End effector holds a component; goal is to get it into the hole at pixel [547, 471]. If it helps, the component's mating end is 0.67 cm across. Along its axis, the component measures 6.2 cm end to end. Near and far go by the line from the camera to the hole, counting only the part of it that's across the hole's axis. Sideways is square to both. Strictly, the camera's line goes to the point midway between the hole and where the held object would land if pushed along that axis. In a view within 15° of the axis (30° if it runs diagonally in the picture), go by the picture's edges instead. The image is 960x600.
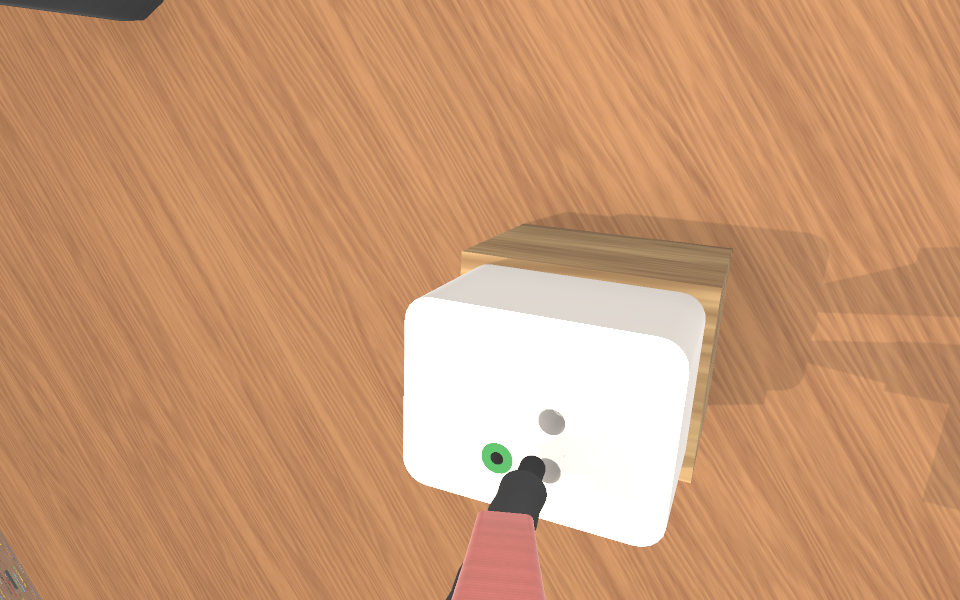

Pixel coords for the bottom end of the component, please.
(533, 466)

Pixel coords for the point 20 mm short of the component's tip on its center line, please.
(515, 511)

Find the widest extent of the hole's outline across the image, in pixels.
28 px

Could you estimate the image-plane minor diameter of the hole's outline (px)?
23 px

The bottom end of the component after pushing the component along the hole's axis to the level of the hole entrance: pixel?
(541, 453)

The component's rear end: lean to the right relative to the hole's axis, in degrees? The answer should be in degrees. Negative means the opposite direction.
+6

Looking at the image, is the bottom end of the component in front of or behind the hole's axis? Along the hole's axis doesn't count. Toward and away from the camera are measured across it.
in front

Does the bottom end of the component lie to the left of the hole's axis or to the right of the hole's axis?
left

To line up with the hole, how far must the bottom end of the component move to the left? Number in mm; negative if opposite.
-3.7
